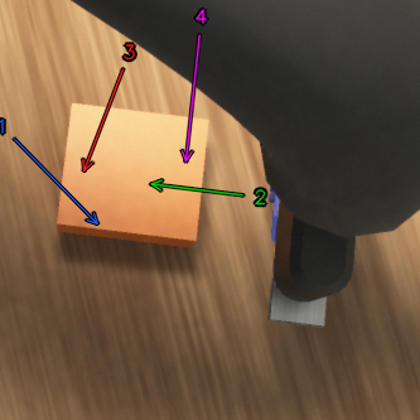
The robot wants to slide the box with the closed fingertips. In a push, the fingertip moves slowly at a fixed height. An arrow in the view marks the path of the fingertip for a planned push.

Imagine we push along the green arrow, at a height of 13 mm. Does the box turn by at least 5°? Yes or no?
No
